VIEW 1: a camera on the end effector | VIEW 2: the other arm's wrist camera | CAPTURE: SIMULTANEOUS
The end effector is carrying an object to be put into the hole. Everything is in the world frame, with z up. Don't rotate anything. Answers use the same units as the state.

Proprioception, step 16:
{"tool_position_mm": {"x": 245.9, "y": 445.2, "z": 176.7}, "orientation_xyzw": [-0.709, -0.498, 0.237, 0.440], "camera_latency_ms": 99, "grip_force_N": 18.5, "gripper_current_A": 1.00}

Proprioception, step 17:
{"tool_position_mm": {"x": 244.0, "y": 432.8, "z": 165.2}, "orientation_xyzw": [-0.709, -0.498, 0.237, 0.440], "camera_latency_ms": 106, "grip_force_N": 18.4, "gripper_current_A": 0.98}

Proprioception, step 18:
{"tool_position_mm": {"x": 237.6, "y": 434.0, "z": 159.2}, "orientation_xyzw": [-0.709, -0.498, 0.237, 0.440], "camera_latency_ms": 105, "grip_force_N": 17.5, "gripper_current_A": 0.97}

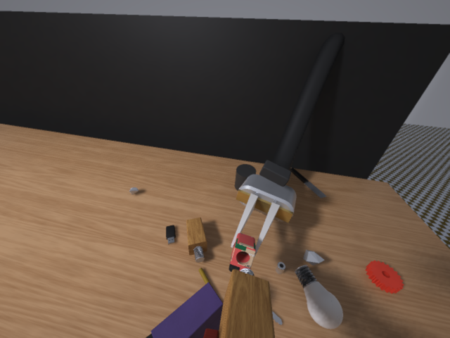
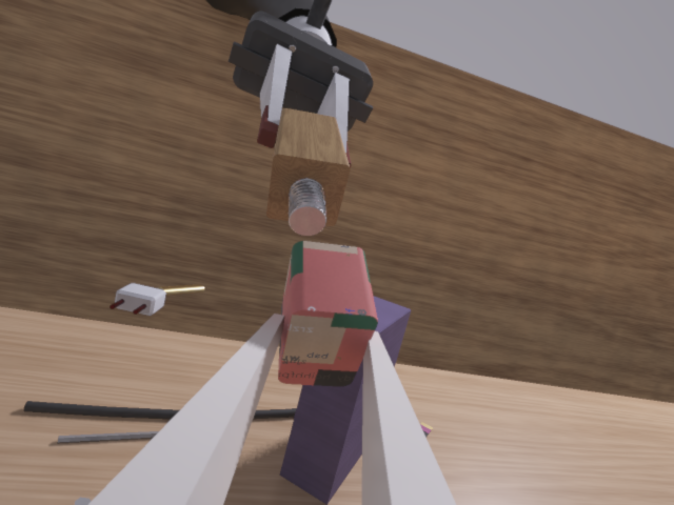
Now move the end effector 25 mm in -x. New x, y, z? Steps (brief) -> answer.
Now at {"x": 237.6, "y": 434.0, "z": 159.2}
Move by {"x": -25.0, "y": 0.0, "z": 0.0}
x: 237.6 - 25.0 = 212.6
y: 434.0 + 0.0 = 434.0
z: 159.2 + 0.0 = 159.2
Answer: {"x": 212.6, "y": 434.0, "z": 159.2}
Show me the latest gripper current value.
0.97 A
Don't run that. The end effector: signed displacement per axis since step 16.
{"x": -8.3, "y": -11.2, "z": -17.5}
